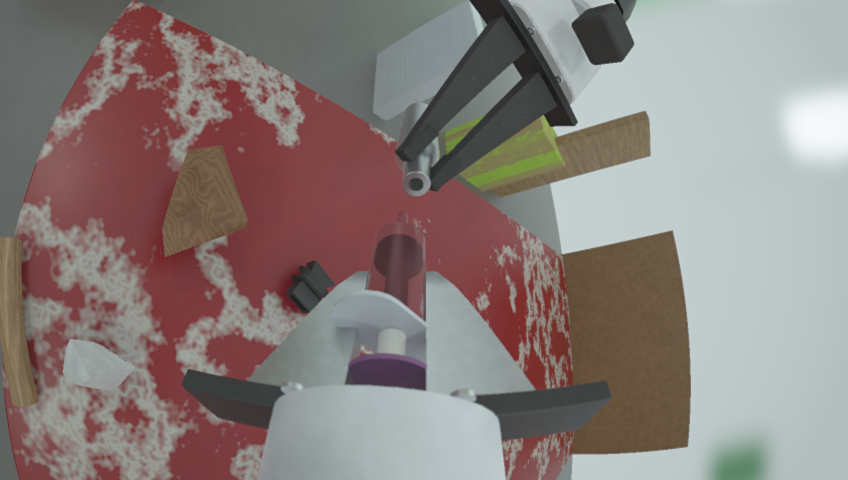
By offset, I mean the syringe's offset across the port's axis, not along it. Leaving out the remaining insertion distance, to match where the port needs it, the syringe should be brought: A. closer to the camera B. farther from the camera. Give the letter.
A

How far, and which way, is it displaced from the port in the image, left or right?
4.9 mm left

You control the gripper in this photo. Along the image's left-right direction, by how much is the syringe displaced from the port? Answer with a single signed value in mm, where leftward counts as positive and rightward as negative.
+4.9 mm
